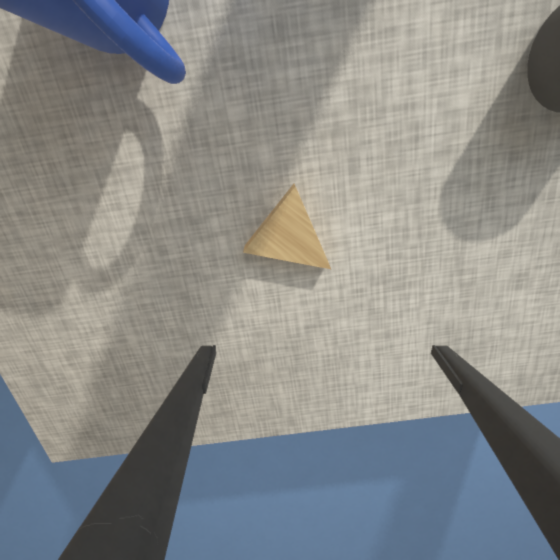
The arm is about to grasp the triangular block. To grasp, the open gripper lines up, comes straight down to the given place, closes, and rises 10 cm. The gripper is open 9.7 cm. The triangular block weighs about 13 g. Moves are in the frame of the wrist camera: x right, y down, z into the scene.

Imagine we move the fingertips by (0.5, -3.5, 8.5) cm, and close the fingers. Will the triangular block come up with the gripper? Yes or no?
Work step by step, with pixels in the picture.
Open fingertips: (245, 273) and (385, 274)
Their height above the table: 0.9 cm
Way in: clear.
Between the pads: nothing. They close 0.4 cm to the side of it.
Answer: No

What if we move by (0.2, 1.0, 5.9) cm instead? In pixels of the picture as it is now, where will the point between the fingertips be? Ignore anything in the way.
(315, 346)

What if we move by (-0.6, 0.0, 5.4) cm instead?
(302, 331)

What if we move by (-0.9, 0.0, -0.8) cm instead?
(306, 352)

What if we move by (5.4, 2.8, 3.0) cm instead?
(417, 389)
